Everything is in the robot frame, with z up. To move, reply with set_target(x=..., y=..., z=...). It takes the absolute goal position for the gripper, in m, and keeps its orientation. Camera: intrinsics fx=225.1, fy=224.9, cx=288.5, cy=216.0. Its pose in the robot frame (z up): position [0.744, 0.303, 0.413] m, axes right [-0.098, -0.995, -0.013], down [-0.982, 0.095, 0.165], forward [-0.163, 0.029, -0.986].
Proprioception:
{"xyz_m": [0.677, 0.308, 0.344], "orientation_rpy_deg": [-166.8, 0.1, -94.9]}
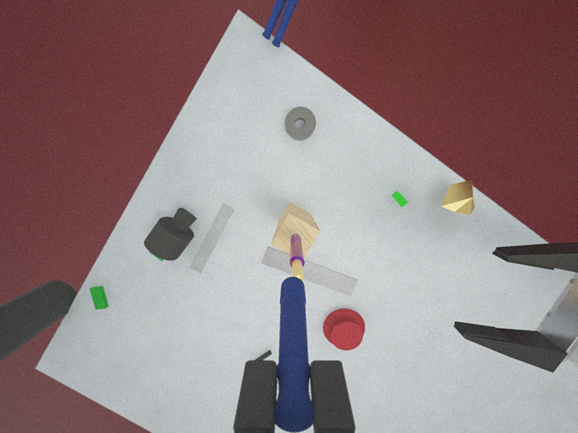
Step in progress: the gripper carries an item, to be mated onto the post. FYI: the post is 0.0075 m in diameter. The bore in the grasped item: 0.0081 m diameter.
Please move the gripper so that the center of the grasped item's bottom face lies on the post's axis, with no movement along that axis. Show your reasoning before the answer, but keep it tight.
Now at [0.677, 0.308, 0.344]
Move by [-0.002, -0.003, 0.000]
x: 0.677 - 0.002 = 0.675
y: 0.308 - 0.003 = 0.305
z: 0.344 + 0.000 = 0.344
Answer: set_target(x=0.675, y=0.305, z=0.344)
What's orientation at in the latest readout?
[-166.8, 0.1, -94.9]
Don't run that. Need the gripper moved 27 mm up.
set_target(x=0.677, y=0.308, z=0.371)
